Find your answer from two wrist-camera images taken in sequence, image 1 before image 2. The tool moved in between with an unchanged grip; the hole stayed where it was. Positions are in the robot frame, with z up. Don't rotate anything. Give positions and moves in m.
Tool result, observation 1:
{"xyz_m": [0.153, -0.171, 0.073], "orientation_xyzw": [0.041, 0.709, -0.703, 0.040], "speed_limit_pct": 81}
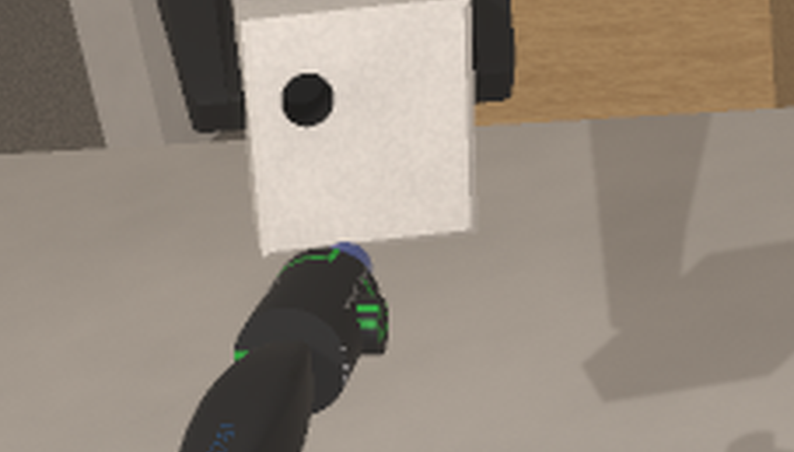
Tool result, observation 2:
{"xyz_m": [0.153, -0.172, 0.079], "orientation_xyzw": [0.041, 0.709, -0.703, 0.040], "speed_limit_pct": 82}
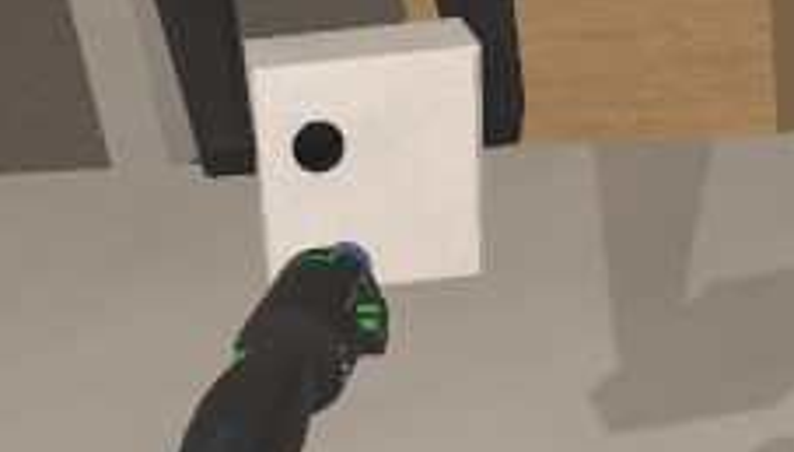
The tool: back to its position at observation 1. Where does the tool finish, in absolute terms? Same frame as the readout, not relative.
[0.153, -0.171, 0.073]

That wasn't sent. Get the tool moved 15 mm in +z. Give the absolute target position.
[0.153, -0.172, 0.094]
